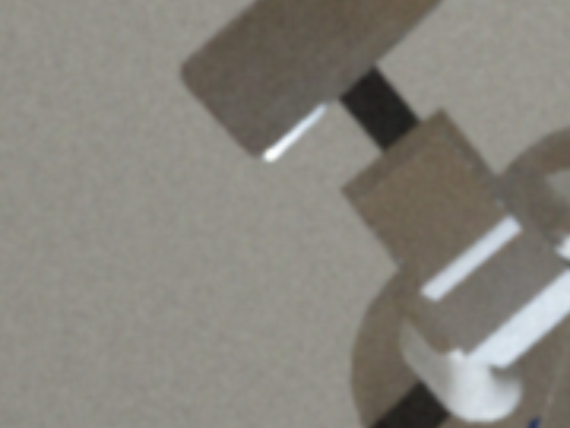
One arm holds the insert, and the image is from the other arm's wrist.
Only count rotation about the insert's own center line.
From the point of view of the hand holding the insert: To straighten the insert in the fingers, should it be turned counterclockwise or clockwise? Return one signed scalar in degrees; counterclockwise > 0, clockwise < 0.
-4
